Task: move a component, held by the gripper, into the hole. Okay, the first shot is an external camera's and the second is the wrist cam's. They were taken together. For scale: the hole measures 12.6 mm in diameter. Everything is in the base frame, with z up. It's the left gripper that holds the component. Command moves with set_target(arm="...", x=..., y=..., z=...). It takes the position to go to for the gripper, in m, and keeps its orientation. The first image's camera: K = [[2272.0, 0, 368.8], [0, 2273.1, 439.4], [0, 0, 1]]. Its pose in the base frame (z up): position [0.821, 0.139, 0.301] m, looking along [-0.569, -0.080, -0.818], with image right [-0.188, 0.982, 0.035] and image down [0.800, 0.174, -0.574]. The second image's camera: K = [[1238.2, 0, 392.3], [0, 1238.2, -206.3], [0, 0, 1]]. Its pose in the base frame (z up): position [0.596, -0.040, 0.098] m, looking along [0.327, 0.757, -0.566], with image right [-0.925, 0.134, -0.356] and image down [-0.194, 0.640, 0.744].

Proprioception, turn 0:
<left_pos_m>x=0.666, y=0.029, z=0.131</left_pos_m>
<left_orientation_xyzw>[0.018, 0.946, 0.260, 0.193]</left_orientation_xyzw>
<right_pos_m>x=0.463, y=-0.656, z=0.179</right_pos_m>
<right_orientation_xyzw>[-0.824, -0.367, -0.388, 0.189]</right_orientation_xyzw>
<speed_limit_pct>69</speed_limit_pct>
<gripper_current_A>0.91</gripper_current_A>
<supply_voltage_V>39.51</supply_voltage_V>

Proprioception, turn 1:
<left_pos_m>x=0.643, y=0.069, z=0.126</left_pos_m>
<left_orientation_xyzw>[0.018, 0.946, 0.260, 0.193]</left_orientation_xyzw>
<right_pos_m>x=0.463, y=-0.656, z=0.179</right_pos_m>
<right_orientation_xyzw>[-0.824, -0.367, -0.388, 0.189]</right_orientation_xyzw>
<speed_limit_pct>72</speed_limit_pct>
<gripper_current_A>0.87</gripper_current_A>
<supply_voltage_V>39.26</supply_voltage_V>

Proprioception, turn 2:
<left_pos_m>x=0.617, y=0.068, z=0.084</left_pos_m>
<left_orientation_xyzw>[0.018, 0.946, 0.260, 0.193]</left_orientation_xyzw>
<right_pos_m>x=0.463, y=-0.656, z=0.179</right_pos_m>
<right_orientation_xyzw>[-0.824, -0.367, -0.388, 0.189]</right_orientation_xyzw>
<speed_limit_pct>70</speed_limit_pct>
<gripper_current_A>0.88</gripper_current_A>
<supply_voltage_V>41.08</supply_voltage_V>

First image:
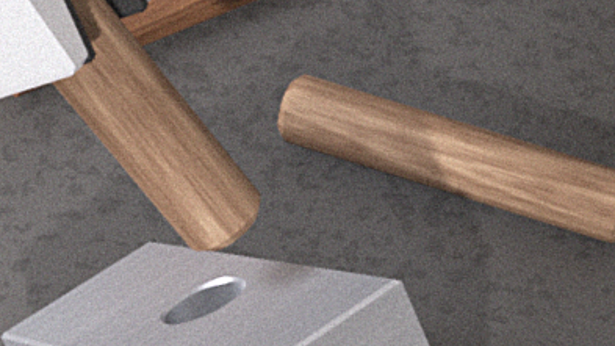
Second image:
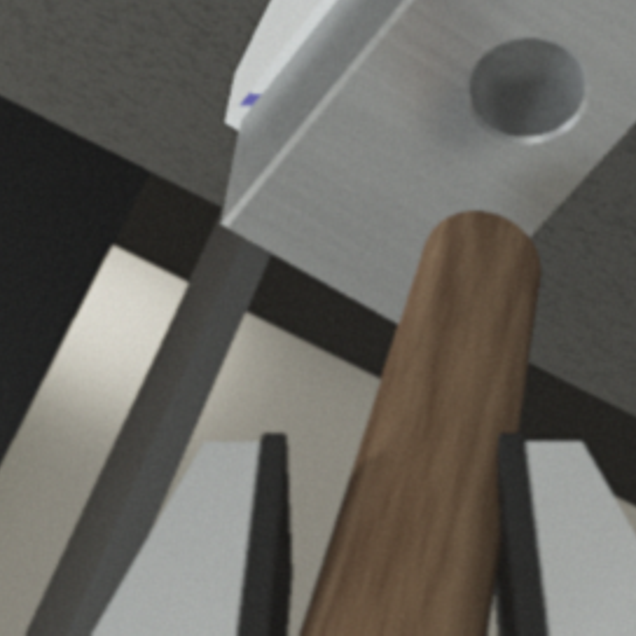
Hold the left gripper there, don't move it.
set_target(arm="left", x=0.617, y=0.068, z=0.084)

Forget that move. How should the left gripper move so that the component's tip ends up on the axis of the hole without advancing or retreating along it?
set_target(arm="left", x=0.613, y=0.058, z=0.076)
